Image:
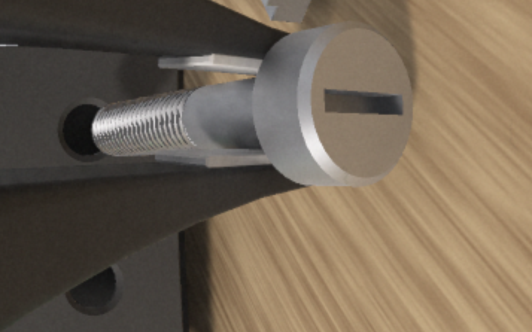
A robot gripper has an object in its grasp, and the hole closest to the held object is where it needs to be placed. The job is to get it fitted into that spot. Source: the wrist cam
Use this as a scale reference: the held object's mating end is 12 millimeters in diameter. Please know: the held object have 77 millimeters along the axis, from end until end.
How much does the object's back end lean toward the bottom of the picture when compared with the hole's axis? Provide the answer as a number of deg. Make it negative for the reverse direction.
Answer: -2

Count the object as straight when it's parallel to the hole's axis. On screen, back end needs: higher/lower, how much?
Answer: Lower, 2°

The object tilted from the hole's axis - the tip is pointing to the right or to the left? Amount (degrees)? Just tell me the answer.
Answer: Left, 15°

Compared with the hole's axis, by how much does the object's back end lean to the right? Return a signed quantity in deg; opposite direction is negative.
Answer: 15

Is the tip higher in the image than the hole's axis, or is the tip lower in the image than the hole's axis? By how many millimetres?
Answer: 0 mm

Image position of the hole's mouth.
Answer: [88, 129]

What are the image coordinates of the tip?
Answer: [114, 130]

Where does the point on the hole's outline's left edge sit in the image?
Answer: [63, 130]

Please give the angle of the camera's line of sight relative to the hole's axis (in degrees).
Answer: 8°

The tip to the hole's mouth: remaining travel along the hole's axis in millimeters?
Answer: Unclear when looking along the axis: roughly 0 to 17 mm. A look from the side would settle it.

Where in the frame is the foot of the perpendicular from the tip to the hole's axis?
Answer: [94, 129]

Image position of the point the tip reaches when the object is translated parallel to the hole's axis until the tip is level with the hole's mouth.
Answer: [107, 130]
